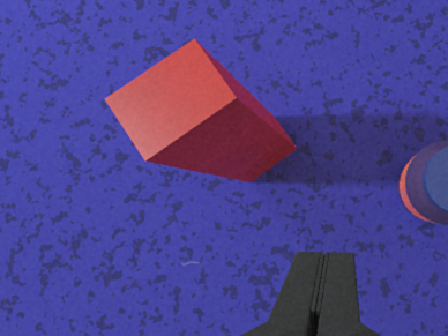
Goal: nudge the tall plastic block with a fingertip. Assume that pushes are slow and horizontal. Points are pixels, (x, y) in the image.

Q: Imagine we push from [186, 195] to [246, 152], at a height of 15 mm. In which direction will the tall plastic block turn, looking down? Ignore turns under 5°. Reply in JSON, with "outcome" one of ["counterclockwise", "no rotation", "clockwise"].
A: {"outcome": "no rotation"}
